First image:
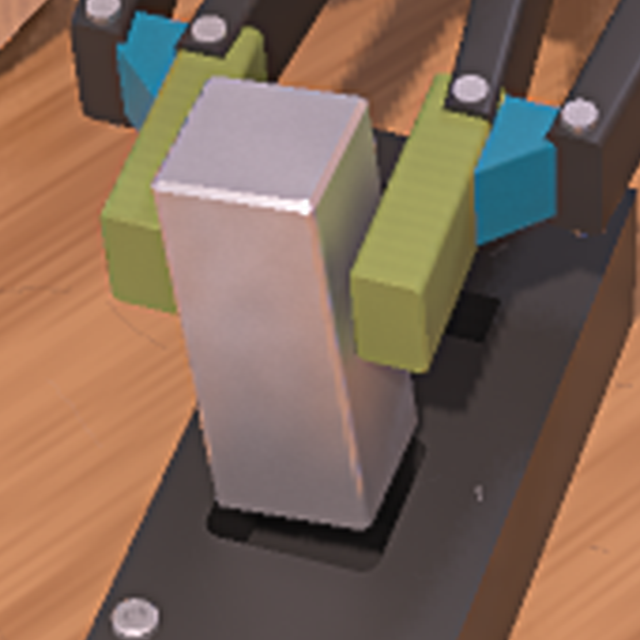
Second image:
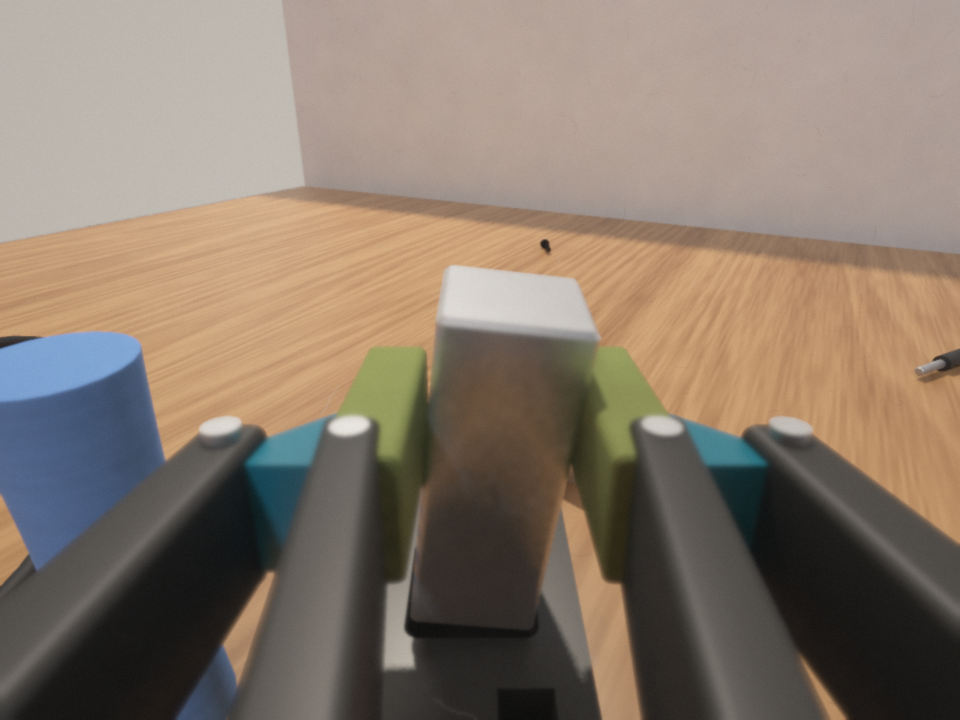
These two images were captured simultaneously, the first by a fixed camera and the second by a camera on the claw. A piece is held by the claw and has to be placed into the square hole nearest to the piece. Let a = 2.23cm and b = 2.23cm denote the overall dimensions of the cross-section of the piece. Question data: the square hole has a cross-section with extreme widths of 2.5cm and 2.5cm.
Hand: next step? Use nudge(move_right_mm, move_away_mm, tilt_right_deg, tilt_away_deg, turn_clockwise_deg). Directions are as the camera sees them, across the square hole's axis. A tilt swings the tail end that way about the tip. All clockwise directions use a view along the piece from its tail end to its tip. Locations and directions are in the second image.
nudge(-0.1, 1.4, -7, 3, 0)
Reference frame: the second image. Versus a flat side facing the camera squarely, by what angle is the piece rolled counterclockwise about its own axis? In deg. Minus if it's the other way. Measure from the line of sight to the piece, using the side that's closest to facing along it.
6
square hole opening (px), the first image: (316, 486)
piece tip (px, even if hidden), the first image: (318, 464)
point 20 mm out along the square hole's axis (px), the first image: (311, 392)
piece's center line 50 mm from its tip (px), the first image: (269, 195)
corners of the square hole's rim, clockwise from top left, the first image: (261, 399), (431, 440), (374, 575), (200, 532)
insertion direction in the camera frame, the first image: [-0.03, 0.63, 0.78]
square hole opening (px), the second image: (472, 584)
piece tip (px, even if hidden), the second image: (472, 578)
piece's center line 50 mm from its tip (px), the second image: (506, 354)
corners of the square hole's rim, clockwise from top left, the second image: (415, 540), (529, 540), (540, 638), (402, 638)
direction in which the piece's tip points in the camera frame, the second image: [-0.11, 0.88, 0.47]
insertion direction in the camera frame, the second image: [0.00, 0.90, 0.43]
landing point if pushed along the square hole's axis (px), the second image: (472, 590)
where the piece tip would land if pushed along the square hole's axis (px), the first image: (319, 478)
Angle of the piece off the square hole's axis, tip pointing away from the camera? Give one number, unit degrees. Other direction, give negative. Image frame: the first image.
-5
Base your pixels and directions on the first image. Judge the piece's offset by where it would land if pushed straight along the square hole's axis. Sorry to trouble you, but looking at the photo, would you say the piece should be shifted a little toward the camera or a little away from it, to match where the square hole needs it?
toward
